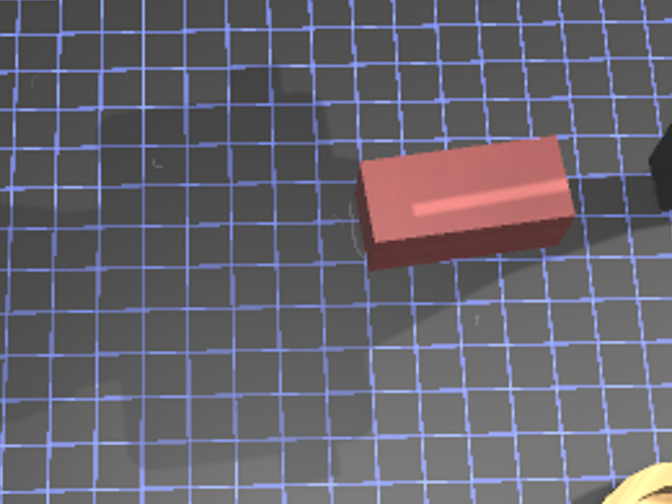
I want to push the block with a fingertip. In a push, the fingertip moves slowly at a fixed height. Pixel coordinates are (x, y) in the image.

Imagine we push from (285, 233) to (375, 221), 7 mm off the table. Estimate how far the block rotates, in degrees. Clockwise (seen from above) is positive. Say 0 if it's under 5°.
0
